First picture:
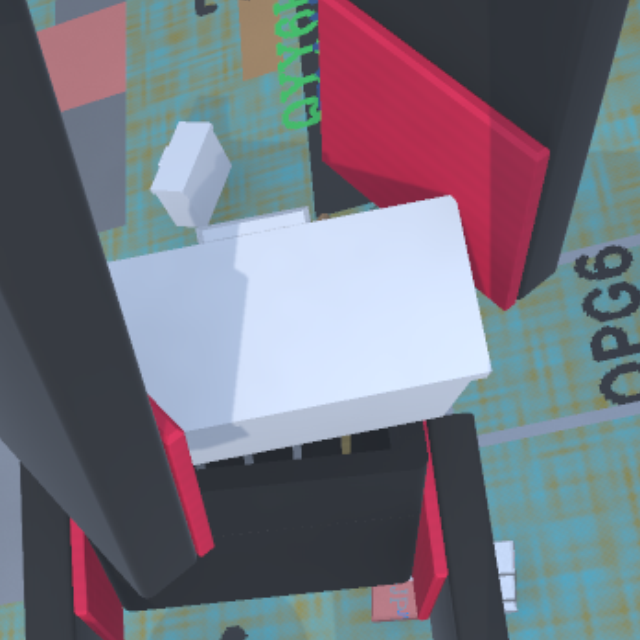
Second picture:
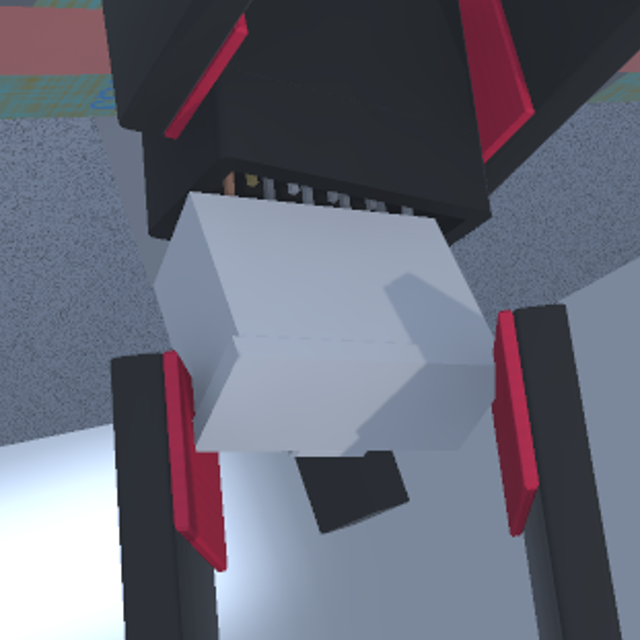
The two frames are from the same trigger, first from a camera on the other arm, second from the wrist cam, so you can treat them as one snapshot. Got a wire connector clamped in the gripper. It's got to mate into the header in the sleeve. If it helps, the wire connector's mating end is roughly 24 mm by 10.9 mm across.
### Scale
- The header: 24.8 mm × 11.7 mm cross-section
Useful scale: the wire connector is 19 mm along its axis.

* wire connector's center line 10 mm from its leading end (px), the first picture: [276, 351]
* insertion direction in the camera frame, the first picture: [0.04, 0.42, 0.91]

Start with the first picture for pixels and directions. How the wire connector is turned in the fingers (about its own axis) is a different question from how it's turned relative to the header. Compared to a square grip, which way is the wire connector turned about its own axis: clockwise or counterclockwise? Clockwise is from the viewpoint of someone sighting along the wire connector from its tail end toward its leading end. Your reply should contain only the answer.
clockwise
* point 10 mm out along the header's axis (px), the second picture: [334, 325]
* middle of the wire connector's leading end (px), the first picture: [279, 378]
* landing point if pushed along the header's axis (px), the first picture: [281, 399]
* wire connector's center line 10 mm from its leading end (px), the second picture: [328, 329]

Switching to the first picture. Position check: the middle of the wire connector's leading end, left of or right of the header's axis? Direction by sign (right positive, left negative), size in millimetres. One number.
3.4

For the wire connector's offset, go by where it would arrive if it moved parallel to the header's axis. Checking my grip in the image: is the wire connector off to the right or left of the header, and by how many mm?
Right, 3.4 mm

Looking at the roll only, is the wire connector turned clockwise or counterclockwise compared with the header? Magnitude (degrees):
5 degrees counterclockwise

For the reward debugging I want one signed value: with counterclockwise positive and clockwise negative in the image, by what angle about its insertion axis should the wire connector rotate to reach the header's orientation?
-5°

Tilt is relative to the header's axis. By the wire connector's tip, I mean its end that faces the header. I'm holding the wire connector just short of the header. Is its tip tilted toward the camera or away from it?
Away from the camera.

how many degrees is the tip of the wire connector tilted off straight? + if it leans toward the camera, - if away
-22°
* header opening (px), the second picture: [323, 225]
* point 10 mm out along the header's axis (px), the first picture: [229, 330]
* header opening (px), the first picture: [240, 401]
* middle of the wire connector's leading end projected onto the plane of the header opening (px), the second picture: [292, 218]
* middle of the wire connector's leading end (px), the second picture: [296, 248]
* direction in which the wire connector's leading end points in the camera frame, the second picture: [-0.31, -0.77, 0.55]

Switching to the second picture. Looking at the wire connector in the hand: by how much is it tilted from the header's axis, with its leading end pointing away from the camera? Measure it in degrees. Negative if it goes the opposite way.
18
